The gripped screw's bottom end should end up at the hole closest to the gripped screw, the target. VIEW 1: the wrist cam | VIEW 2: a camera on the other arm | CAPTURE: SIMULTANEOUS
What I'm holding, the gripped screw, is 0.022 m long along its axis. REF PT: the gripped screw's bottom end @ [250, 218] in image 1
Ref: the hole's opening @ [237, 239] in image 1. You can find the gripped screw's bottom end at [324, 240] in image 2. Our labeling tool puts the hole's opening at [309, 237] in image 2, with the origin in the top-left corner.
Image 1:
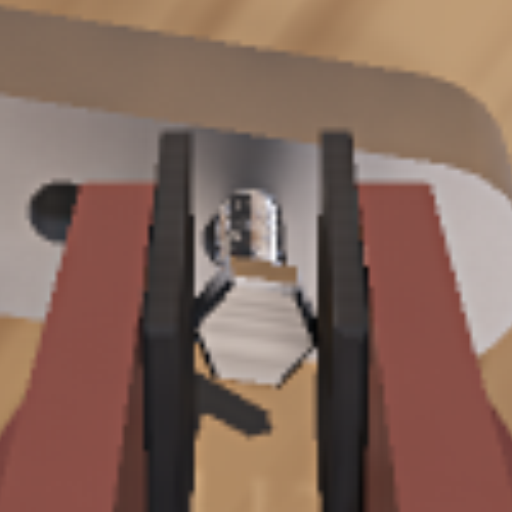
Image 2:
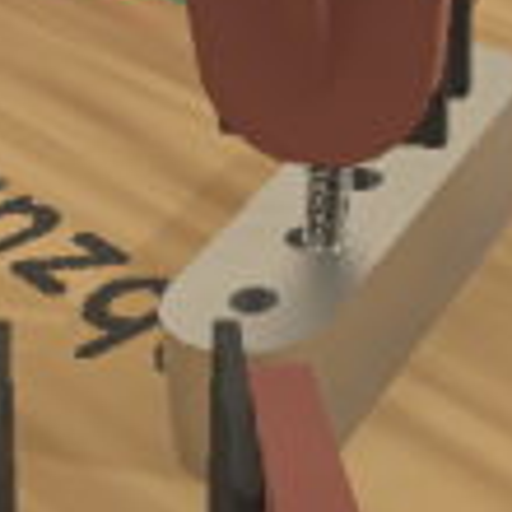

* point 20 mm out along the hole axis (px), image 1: [234, 371]
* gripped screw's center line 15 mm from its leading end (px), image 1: [253, 295]
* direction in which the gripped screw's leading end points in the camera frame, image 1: [-0.02, -0.40, 0.92]
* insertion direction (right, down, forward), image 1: [0.00, -0.48, 0.88]
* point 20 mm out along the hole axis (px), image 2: [301, 67]
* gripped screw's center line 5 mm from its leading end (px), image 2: [327, 200]
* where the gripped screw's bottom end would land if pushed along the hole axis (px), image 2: [325, 243]
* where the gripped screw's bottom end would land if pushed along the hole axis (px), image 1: [250, 215]
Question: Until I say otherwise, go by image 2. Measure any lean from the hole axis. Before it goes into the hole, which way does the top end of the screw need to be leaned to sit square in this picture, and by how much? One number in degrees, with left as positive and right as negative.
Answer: 5°
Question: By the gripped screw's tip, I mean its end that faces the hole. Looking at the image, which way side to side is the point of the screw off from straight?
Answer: Left
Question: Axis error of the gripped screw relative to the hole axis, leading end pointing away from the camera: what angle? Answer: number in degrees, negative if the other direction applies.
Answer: 3
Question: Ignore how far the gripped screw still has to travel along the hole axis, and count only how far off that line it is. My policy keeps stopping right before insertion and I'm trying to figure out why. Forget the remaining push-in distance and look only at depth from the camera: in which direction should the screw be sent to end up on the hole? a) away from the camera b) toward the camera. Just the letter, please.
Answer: a
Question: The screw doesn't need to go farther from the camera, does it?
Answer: Yes, it does.
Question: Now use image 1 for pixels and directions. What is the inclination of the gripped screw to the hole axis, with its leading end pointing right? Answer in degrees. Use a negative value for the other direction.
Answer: -1
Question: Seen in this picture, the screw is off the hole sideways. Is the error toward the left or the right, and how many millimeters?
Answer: Toward the right, 1 mm
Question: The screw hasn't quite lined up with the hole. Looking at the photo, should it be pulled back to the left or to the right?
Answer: It should be pulled back to the left.
